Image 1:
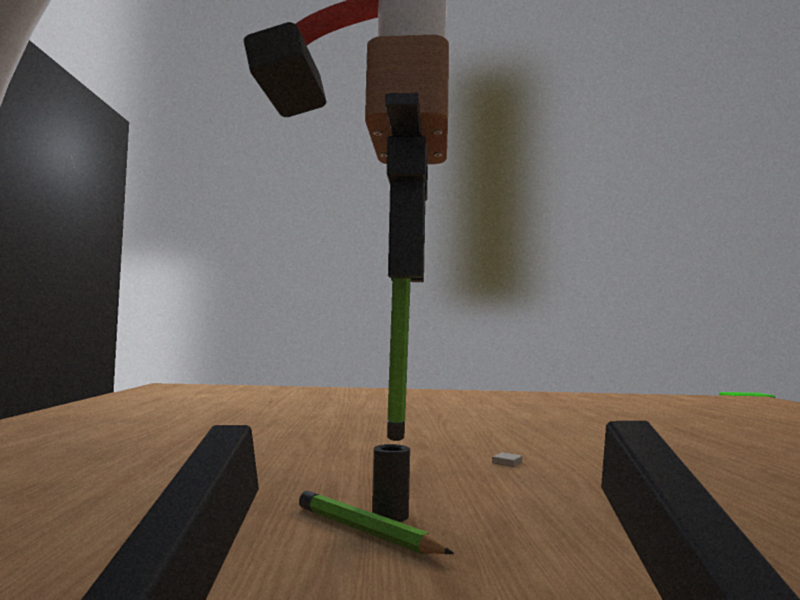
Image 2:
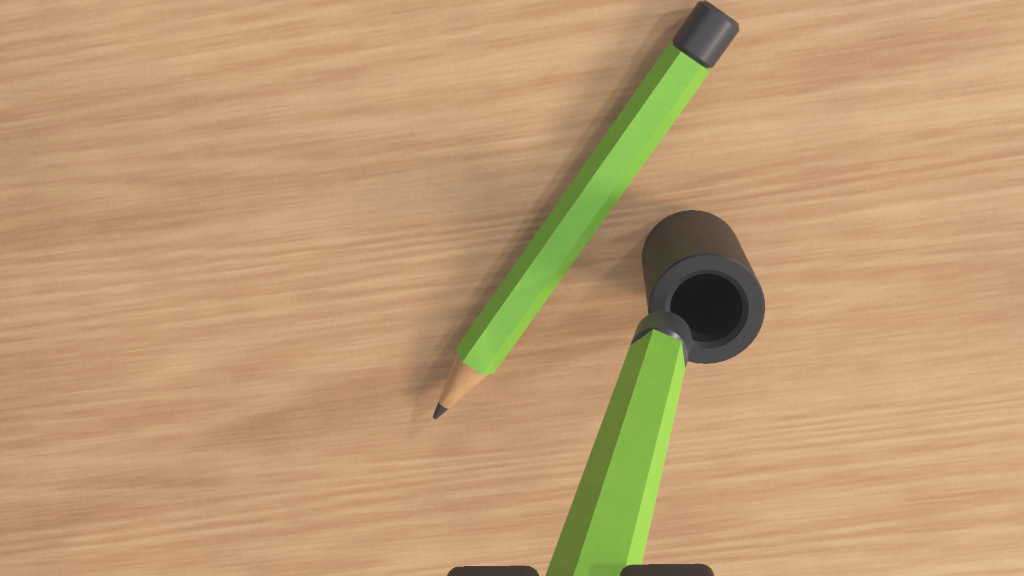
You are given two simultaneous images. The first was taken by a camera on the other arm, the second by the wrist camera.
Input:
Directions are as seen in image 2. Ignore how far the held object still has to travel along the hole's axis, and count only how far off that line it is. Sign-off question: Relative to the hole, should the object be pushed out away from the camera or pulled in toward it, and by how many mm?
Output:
In toward the camera, 0.9 mm

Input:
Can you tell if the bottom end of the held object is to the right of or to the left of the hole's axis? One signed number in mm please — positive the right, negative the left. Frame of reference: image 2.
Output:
-9.1

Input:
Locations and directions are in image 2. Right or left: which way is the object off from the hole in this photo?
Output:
It's off to the left.

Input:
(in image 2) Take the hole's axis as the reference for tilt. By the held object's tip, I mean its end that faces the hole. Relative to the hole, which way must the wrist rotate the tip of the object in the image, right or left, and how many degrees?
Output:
Left, 9 degrees
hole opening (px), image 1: (391, 447)
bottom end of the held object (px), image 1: (395, 438)
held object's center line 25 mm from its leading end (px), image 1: (397, 397)
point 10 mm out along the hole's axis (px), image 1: (392, 431)
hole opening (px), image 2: (706, 309)
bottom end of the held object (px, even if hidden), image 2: (663, 336)
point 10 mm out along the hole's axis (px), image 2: (711, 325)
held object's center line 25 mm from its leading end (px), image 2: (649, 385)
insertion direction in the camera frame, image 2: [0.08, -0.27, 0.96]
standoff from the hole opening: 7.7 mm
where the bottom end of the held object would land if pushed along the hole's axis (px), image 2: (661, 324)
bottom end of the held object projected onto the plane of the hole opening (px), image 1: (395, 451)
